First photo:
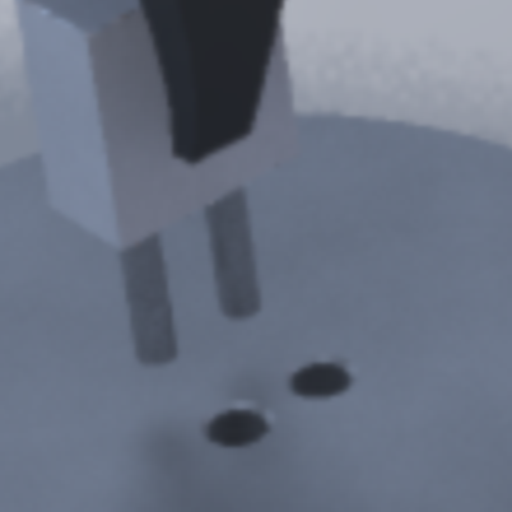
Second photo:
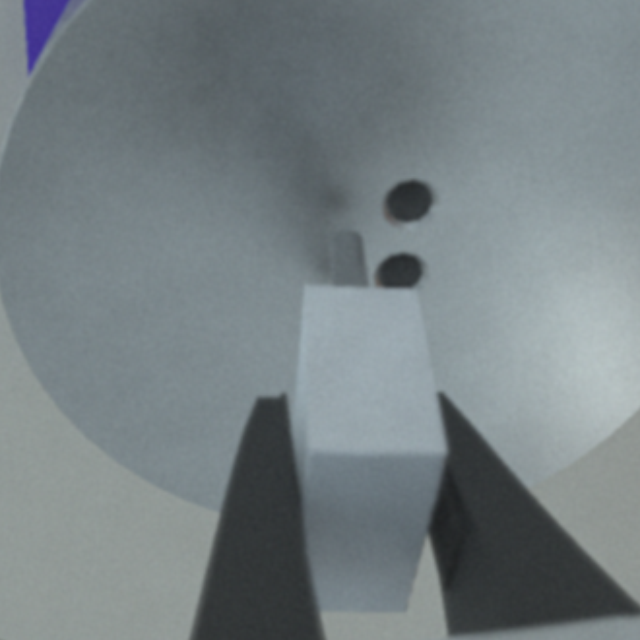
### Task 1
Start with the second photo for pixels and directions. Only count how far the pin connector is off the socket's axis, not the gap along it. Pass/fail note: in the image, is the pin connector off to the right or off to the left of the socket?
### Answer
Off to the left
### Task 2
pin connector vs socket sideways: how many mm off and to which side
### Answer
10.1 mm, left
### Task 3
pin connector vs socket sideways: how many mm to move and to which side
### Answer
10.1 mm, right
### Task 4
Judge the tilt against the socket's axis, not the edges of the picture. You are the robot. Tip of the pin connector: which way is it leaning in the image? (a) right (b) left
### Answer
a
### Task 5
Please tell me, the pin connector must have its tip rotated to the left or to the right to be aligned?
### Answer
To the left.
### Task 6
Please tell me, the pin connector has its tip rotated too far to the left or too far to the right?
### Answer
Too far to the right.
